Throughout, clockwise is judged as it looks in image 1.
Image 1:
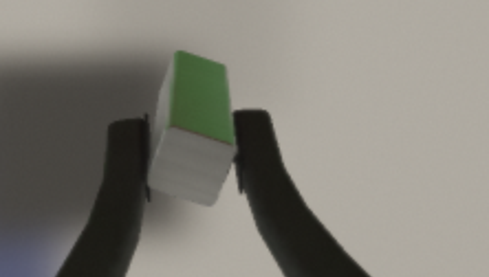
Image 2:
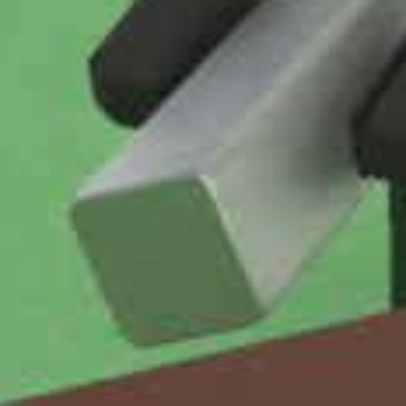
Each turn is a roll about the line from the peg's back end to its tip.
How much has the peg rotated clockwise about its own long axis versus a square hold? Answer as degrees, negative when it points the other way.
23
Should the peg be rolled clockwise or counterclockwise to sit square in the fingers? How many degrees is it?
Counterclockwise, 23°
